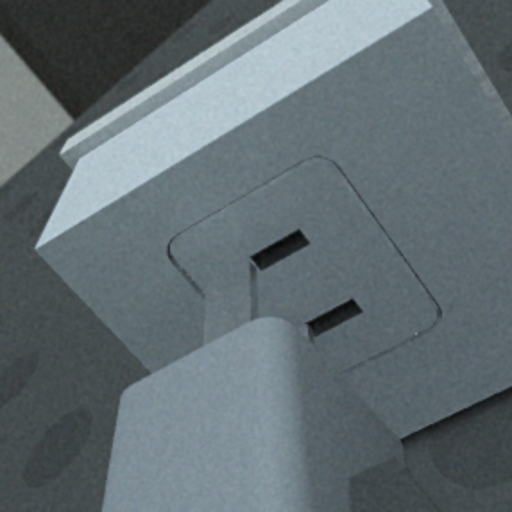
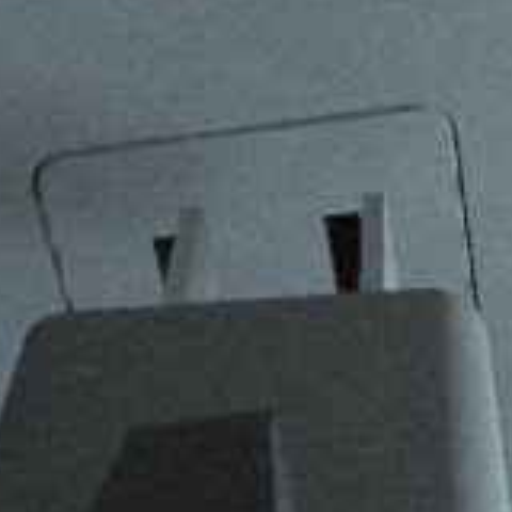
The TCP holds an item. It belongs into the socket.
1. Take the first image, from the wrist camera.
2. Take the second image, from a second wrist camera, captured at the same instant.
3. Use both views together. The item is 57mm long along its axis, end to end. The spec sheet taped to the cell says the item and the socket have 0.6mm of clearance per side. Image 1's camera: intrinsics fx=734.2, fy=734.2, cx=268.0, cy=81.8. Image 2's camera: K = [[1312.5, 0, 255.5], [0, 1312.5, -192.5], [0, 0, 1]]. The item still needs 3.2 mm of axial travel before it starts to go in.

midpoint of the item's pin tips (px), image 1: [261, 305]
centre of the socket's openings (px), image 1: [307, 284]
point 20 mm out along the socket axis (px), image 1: [316, 409]
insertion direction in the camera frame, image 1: [0.00, -0.38, 0.92]
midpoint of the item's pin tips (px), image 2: [289, 232]
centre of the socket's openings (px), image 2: [262, 264]
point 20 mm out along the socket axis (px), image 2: [264, 499]
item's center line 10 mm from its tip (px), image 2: [278, 340]
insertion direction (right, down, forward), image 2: [0.00, -0.38, 0.92]
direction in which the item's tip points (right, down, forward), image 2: [0.09, -0.38, 0.92]
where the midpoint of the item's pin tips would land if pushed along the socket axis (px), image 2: [288, 202]
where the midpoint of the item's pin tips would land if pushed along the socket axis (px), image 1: [261, 289]
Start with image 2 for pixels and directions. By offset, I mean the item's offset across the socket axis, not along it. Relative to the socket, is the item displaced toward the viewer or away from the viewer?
Toward the viewer
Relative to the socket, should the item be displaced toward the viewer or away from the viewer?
Away from the viewer
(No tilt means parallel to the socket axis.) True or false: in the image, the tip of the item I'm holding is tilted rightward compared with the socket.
True
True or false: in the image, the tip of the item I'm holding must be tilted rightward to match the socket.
False
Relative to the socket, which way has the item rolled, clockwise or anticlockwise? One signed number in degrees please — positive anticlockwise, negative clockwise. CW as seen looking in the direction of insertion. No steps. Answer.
0
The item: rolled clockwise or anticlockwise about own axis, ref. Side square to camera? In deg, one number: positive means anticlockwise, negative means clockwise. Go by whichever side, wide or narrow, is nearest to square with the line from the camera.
14
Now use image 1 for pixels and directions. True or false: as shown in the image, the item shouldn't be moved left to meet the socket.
True
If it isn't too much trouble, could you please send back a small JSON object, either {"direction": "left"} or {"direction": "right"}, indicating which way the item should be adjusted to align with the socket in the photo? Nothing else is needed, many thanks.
{"direction": "right"}
